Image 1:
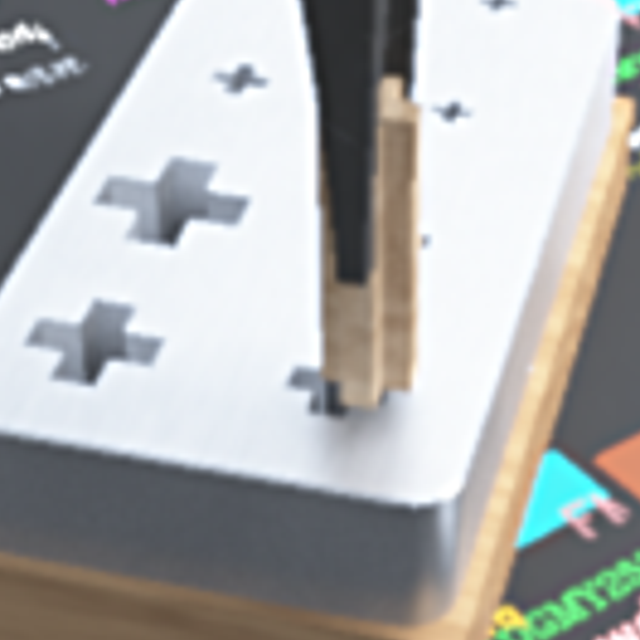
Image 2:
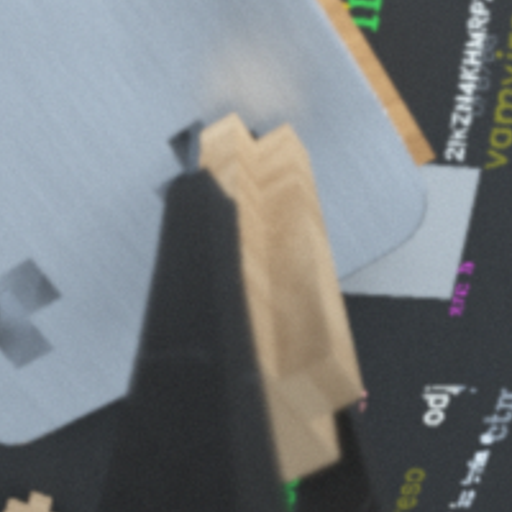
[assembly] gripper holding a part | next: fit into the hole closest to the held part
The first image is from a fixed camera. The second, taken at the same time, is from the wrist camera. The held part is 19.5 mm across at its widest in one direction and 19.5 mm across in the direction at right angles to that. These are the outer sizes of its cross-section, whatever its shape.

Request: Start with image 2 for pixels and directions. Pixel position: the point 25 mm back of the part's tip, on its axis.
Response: [254, 235]
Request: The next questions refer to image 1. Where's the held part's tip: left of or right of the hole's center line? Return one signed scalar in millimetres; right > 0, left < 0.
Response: 6.5
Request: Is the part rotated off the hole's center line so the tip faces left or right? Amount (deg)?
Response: 0.6° right
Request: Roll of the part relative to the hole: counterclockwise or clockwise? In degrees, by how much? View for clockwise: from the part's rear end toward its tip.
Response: 0.3° clockwise
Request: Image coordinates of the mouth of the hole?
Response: [338, 383]
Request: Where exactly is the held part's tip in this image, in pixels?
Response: [370, 375]
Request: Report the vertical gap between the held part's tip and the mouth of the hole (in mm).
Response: 3.6
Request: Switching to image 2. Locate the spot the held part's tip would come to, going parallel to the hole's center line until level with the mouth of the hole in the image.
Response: [248, 158]
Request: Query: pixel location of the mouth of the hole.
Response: [215, 176]
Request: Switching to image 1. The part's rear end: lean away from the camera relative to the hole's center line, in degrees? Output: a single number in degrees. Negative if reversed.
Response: -0.8
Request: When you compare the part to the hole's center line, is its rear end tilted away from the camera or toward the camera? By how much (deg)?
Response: 0.8° toward
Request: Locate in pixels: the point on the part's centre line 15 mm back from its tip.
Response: [370, 317]
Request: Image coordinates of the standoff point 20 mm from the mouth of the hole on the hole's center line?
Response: [338, 305]
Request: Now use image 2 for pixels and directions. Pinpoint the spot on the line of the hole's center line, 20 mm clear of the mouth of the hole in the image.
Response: [214, 227]
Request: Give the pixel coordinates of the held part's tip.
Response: [249, 166]
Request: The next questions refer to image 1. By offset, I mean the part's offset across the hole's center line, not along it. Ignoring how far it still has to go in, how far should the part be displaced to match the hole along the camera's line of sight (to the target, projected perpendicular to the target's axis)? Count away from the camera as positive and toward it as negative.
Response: +1.9 mm
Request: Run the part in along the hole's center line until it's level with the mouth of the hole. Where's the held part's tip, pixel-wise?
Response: [370, 389]
